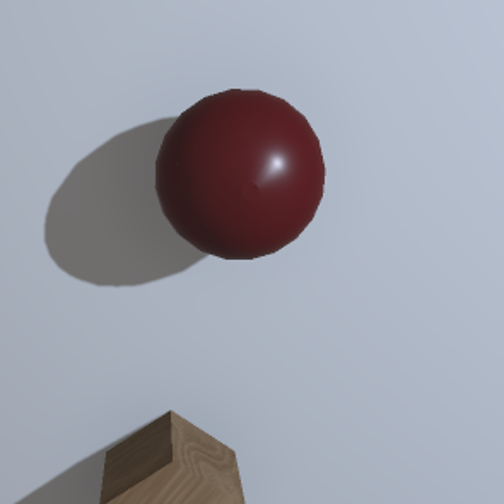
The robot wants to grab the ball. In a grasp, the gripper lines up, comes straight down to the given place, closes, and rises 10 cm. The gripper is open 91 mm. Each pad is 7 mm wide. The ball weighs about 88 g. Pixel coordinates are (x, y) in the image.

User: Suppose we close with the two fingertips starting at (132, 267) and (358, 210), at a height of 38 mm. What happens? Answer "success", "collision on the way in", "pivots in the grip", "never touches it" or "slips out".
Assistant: slips out
